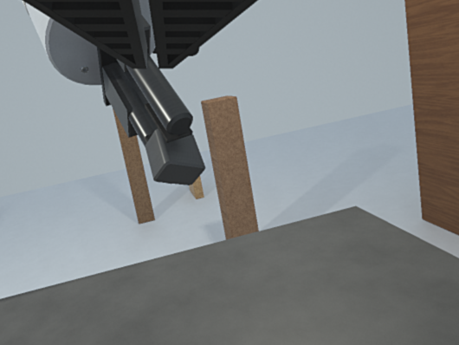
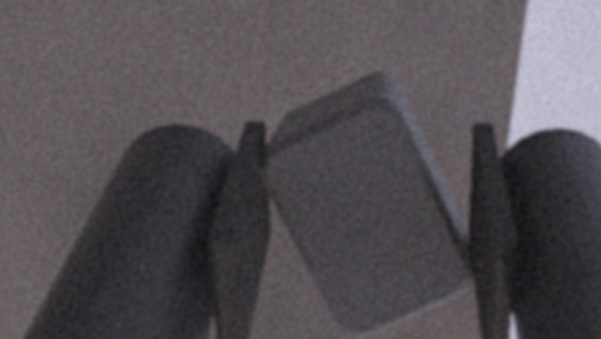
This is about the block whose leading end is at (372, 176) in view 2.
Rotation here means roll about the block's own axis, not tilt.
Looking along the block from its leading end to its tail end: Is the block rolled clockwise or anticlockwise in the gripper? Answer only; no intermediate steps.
Clockwise
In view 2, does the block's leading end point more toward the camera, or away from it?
Away
